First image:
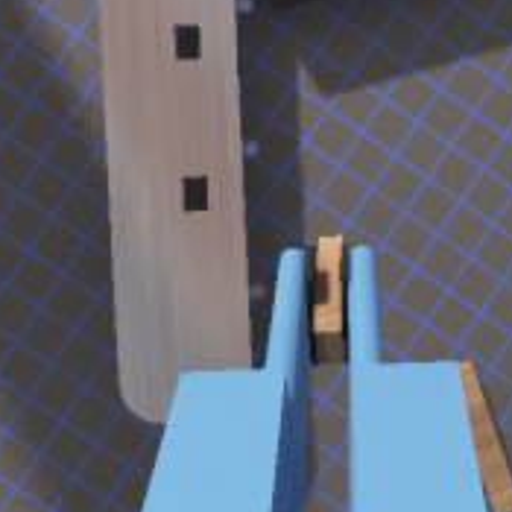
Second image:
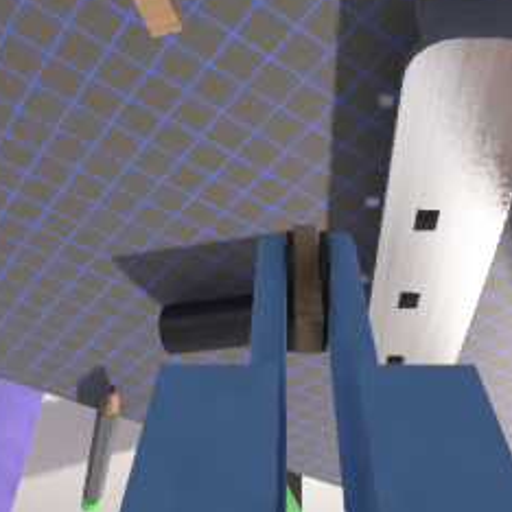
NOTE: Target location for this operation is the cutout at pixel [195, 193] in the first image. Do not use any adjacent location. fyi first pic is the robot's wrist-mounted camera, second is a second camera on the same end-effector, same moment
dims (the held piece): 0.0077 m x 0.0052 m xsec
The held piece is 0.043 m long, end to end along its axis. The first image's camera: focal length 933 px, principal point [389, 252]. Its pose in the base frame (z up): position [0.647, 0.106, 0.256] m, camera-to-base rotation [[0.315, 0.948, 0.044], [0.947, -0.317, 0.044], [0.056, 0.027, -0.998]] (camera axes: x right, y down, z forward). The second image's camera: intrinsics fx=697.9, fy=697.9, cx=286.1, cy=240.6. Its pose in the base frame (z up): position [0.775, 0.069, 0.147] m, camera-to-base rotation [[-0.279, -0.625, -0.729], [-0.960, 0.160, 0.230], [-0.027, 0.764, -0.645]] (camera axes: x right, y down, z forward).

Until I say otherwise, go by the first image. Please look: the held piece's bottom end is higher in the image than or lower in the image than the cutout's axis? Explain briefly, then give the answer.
Tip at [331, 251], cutout at [195, 193]
Gap along the axis ≈ 20.3 mm
Pushed straight in, it lands at [331, 248]
Its miss has a component of 55.0 px toward the bottom of the picture
Scale that way ≈ 3.96 px/mm
Offset = 55.0 / 3.96 = 13.9 mm
Answer: lower
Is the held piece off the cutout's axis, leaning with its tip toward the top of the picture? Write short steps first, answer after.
Tip at [331, 251]
30 mm back along its center line: [329, 315]
If it were straight, that would be at [330, 254]
The difference has a component of 61.2 px toward the bottom of the picture
At about 4.95 px/mm, that's 61.2 / 4.95 = 12.4 mm
Its tail end leans asin(12.4 / 30) = 24° that way, so its tip points toward the top of the picture
Answer: yes
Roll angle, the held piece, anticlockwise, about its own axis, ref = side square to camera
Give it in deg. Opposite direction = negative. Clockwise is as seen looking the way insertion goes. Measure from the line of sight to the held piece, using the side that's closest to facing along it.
+4
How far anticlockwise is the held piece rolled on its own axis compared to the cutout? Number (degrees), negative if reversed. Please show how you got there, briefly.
Across its tip, its midline runs from [320, 251] to [342, 250]
Matched to the cutout, that would run from [320, 251] to [342, 250]
So it's rolled about 0°
Answer: 0
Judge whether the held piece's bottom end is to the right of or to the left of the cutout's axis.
right
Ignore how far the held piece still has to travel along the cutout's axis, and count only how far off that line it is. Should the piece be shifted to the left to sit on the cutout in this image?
Yes
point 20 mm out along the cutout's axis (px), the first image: [182, 190]
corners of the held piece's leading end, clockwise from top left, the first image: [319, 236], [341, 235], [343, 265], [320, 266]
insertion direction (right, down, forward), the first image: [-0.06, -0.03, 1.00]
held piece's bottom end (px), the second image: [303, 238]
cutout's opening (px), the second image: [426, 220]
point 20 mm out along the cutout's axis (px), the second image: [434, 278]
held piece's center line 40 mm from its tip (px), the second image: [308, 329]
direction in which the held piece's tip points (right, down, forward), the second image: [0.00, -0.43, 0.90]
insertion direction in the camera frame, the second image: [0.03, -0.76, 0.64]
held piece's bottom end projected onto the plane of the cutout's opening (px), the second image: [304, 178]
